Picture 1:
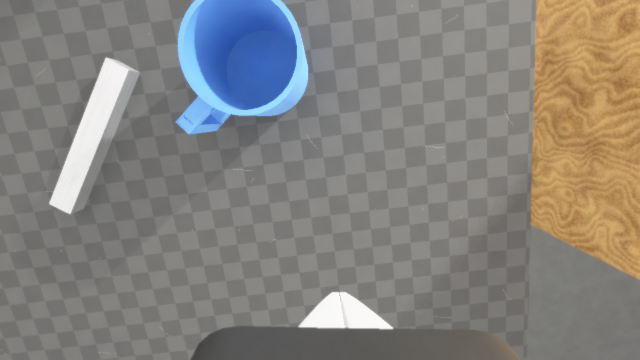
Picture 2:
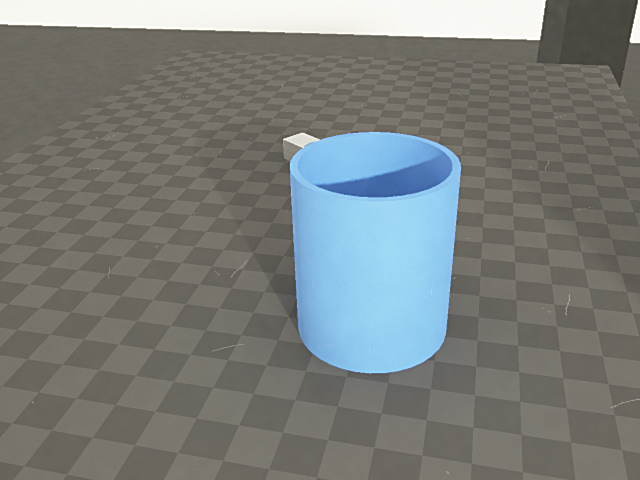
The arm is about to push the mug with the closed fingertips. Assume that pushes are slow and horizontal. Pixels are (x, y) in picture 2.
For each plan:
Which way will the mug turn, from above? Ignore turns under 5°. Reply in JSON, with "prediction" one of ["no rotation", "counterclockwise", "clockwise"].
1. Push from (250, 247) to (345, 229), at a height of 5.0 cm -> {"prediction": "clockwise"}
